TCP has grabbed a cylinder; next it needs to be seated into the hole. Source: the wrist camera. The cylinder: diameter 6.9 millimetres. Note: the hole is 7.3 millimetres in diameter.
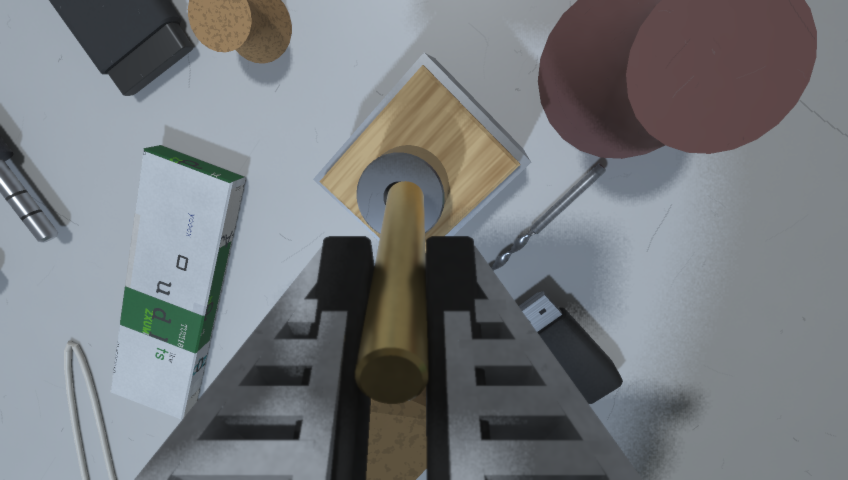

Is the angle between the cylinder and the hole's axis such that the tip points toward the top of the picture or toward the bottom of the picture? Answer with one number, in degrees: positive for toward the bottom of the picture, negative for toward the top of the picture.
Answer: -7

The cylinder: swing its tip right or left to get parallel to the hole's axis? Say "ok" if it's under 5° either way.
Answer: right

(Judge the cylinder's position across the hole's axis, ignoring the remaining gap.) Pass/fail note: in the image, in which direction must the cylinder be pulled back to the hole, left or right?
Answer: Left

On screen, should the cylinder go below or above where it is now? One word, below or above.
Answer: below

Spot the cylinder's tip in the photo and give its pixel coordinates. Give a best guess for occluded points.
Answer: [405, 197]

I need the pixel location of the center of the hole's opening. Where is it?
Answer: [399, 197]

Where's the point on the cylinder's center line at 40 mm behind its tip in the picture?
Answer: [395, 323]

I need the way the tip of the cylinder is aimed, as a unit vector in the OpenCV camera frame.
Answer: [0.00, -0.43, 0.90]

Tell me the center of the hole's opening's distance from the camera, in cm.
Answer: 10.3 cm

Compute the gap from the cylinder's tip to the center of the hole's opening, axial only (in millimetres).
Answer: 13.4 mm

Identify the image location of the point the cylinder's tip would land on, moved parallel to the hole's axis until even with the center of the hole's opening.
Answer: [415, 183]

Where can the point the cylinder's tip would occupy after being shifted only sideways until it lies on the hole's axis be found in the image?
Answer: [387, 214]
